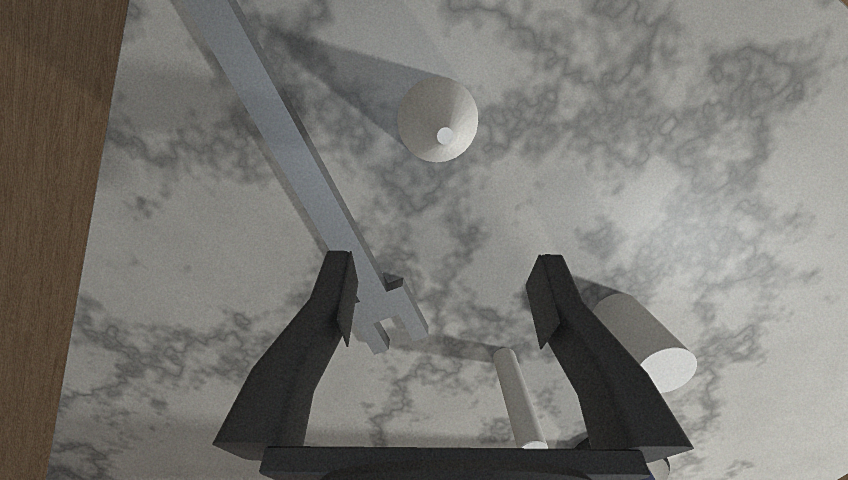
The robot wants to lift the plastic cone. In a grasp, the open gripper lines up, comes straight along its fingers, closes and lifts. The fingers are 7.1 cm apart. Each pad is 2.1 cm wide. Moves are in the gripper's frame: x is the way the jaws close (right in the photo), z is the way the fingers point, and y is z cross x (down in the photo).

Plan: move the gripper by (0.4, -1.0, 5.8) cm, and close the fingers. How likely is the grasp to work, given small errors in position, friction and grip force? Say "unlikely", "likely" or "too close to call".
too close to call

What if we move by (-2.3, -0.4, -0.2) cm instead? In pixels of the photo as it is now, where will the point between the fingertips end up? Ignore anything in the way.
(386, 265)

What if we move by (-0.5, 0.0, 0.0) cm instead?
(431, 268)

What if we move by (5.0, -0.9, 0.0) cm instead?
(575, 257)

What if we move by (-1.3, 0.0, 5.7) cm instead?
(414, 178)
